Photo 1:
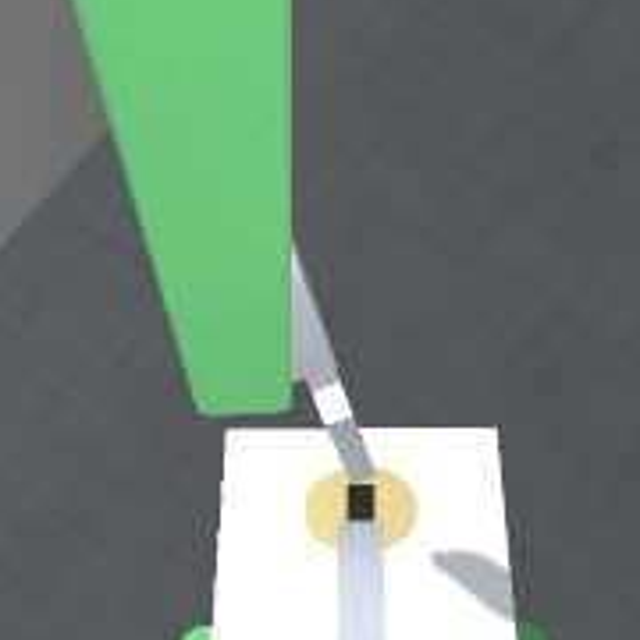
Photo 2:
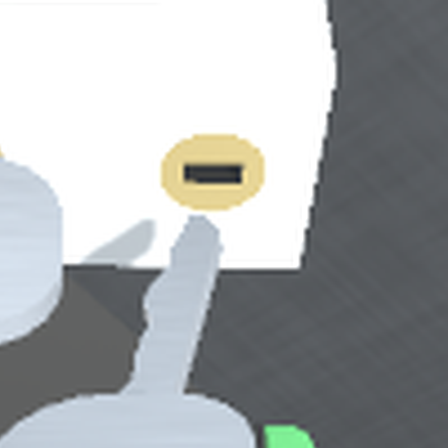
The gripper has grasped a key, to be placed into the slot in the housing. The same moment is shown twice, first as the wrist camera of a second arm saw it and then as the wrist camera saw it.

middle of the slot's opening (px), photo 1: (360, 508)
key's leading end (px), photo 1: (361, 473)
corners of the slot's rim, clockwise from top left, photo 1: (346, 485), (374, 484), (375, 533), (346, 533)
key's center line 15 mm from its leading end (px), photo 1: (331, 397)
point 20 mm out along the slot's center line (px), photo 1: (358, 374)
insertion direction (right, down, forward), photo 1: [-0.03, 0.58, 0.82]
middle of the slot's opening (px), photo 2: (212, 173)
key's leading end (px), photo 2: (198, 225)
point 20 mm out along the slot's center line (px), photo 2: (223, 305)
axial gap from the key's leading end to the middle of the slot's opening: 8.1 mm
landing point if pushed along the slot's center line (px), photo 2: (195, 173)
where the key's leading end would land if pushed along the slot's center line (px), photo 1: (362, 523)

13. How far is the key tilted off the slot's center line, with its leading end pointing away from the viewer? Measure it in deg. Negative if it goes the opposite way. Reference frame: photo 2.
12

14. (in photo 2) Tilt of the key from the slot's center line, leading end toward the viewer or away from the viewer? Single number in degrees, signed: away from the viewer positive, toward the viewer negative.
12

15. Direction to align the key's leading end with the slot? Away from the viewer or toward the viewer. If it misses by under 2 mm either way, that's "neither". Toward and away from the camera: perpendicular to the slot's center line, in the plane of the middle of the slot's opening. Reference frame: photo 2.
neither

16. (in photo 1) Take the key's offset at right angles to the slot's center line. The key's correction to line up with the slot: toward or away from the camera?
Away

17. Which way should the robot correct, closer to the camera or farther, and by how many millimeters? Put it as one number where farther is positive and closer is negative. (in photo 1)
+2.0 mm
